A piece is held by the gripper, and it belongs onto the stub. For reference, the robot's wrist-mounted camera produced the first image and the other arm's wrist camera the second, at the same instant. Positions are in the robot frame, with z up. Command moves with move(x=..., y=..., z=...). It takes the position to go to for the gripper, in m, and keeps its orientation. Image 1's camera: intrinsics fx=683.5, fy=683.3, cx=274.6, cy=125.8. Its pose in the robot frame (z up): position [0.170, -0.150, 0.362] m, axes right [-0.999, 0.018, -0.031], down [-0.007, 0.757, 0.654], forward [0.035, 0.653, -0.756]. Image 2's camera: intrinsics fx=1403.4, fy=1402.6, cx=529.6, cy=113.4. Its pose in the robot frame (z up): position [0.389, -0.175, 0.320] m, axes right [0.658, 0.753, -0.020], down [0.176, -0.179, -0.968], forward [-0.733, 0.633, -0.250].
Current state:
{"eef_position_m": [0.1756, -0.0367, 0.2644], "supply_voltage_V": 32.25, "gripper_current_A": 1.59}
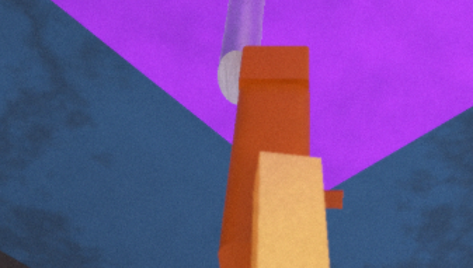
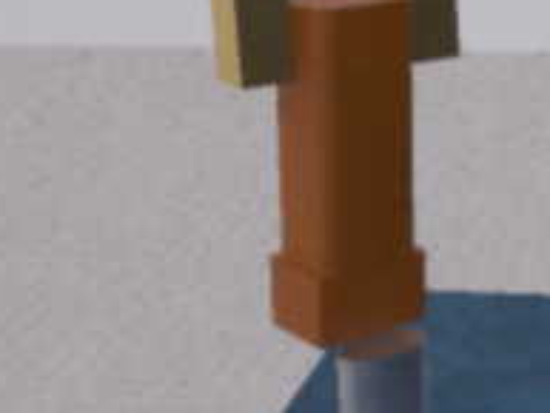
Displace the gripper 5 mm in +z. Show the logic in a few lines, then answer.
Now at [0.1756, -0.0367, 0.2644]
Move by [0.0000, 0.0000, 0.0050]
x: 0.1756 + 0.0000 = 0.1756
y: -0.0367 + 0.0000 = -0.0367
z: 0.2644 + 0.0050 = 0.2694
Final answer: move(x=0.1756, y=-0.0367, z=0.2694)

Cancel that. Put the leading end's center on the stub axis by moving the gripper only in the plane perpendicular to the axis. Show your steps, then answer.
Now at [0.1756, -0.0367, 0.2644]
Move by [0.0108, -0.0002, 0.0000]
x: 0.1756 + 0.0108 = 0.1864
y: -0.0367 - 0.0002 = -0.0369
z: 0.2644 + 0.0000 = 0.2644
Final answer: move(x=0.1864, y=-0.0369, z=0.2644)

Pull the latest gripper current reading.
1.59 A
